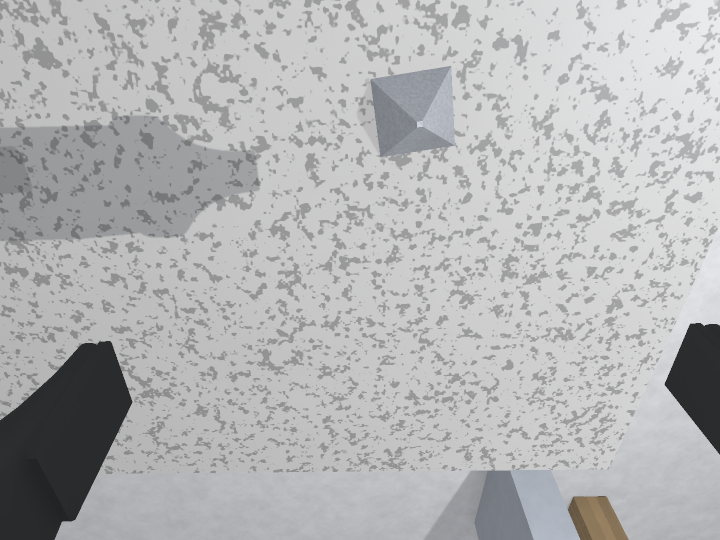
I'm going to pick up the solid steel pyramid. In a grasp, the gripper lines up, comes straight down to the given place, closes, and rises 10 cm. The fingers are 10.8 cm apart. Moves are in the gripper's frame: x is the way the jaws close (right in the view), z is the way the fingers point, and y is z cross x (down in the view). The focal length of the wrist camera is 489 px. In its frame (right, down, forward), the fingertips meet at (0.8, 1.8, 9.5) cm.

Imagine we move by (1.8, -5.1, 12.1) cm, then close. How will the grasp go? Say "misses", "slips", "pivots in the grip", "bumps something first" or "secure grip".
misses

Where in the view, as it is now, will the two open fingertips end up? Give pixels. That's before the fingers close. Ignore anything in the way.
(269, 22) and (572, 17)

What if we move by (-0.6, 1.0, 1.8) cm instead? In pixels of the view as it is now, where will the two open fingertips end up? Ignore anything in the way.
(139, 352) and (593, 338)

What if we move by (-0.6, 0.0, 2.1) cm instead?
(129, 310) and (596, 297)
